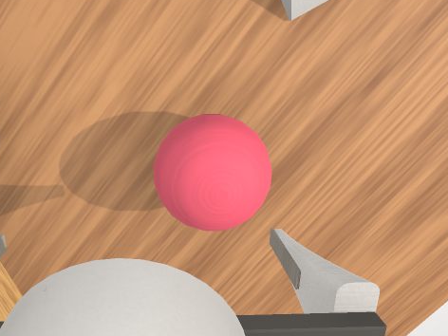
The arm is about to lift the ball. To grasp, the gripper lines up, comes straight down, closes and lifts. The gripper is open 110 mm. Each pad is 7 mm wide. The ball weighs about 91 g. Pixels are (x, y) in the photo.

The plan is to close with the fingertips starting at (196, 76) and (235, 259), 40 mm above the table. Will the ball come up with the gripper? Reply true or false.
true
